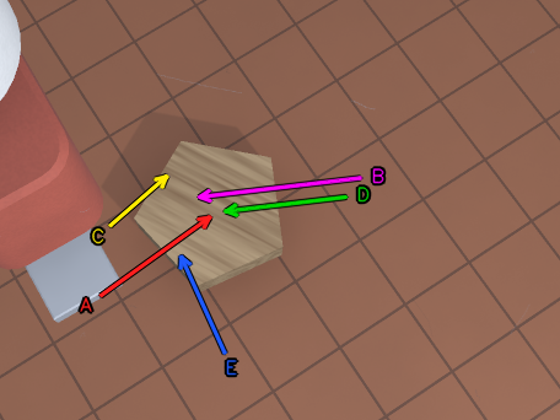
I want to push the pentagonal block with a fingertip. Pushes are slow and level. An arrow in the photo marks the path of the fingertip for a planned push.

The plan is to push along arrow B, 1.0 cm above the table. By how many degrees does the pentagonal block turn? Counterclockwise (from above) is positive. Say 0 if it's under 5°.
32
